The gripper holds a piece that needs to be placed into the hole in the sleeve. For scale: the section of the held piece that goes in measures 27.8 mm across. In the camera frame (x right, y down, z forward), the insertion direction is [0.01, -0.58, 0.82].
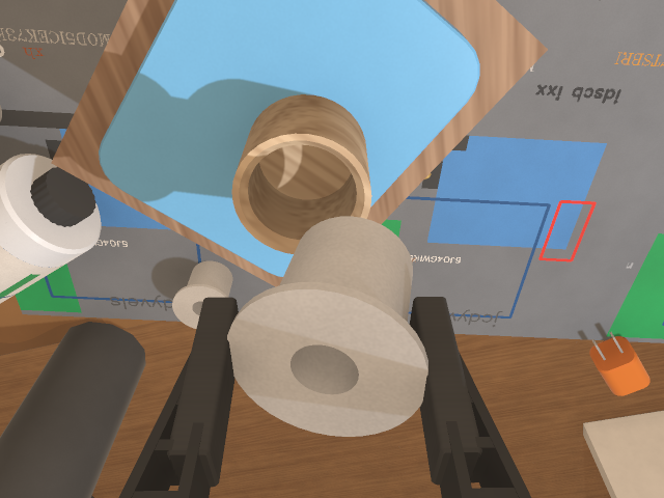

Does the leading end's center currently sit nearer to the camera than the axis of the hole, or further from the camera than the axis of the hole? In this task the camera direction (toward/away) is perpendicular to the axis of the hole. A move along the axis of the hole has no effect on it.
Further
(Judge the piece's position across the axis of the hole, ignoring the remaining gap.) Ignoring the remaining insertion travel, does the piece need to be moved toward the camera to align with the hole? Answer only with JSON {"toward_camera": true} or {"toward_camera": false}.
{"toward_camera": true}
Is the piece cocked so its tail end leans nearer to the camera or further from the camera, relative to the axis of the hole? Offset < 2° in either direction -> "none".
none
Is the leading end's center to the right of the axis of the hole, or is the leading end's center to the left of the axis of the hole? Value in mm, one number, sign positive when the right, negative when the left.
13.0
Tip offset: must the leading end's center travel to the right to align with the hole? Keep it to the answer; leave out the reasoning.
No
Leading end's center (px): x=352, y=267
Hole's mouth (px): x=301, y=199
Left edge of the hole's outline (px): x=246, y=197
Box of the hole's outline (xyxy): [247, 148, 356, 244]
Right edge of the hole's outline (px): x=356, y=200
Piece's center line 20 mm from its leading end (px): x=336, y=325
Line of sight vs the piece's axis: 37°
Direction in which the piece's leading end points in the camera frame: [0.19, -0.55, 0.81]
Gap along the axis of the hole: 20.1 mm
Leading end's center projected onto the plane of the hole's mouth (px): x=351, y=221
